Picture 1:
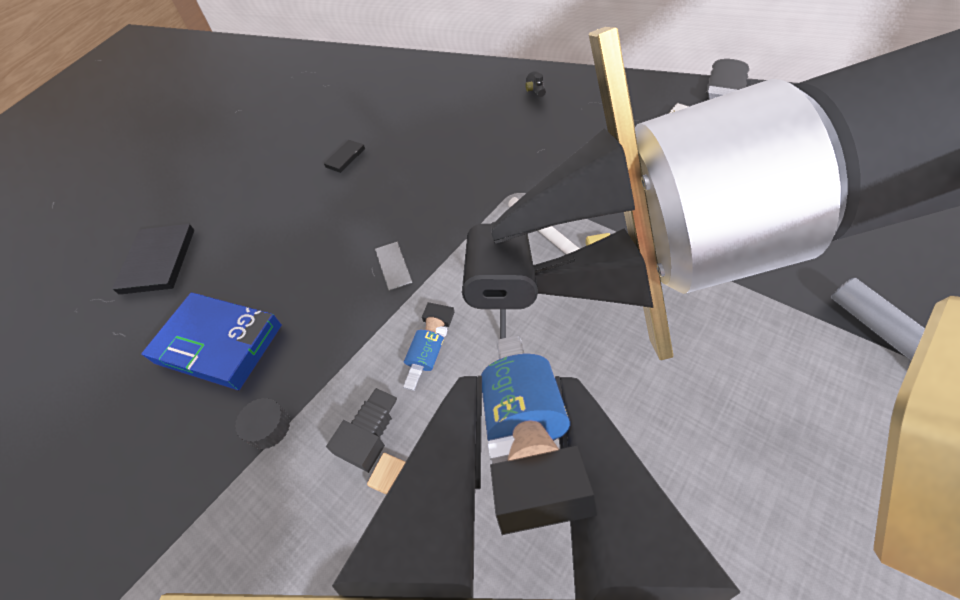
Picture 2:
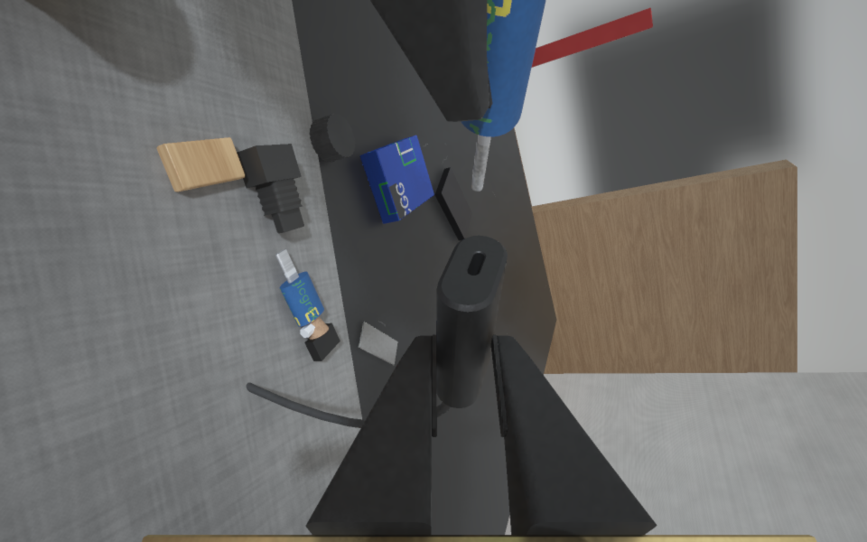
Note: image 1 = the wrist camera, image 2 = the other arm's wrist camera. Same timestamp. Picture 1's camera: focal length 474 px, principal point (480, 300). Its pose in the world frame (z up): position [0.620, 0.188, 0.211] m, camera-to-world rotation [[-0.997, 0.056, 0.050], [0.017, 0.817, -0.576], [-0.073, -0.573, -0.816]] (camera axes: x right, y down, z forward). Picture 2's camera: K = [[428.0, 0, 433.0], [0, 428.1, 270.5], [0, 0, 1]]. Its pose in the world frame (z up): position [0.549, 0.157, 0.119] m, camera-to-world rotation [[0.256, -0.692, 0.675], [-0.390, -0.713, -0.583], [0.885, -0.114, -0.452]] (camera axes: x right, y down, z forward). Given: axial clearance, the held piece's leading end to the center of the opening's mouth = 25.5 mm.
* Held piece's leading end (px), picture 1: (508, 340)
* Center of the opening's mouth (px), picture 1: (494, 293)
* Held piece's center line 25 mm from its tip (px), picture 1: (520, 395)
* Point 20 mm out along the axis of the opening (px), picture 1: (495, 327)
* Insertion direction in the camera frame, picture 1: [0.01, -0.52, 0.86]
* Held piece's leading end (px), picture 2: (477, 179)
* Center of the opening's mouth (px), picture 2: (476, 262)
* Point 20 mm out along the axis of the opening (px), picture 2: (483, 193)
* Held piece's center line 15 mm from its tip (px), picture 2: (488, 106)
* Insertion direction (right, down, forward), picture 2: [0.00, 0.70, 0.72]
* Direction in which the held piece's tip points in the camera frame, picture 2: [-0.04, 0.63, 0.78]
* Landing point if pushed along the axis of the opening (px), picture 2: (469, 272)
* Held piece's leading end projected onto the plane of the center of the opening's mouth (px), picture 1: (505, 295)
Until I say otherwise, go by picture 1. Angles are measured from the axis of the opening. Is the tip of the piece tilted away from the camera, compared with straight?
Yes
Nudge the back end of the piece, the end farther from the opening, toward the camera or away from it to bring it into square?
Away from it
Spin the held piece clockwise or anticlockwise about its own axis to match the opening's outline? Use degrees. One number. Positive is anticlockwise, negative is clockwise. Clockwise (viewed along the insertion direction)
-13
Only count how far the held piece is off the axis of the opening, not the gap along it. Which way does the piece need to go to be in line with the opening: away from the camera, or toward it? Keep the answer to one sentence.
It needs to go toward the camera.
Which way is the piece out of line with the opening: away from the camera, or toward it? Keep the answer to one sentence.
It is out of line away from the camera.
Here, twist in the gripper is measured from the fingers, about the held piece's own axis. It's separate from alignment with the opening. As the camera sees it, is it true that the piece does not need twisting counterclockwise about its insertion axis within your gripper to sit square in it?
Yes
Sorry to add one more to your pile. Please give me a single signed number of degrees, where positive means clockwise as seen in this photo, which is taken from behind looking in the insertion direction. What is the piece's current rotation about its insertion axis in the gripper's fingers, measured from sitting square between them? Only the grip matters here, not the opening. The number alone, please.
-13
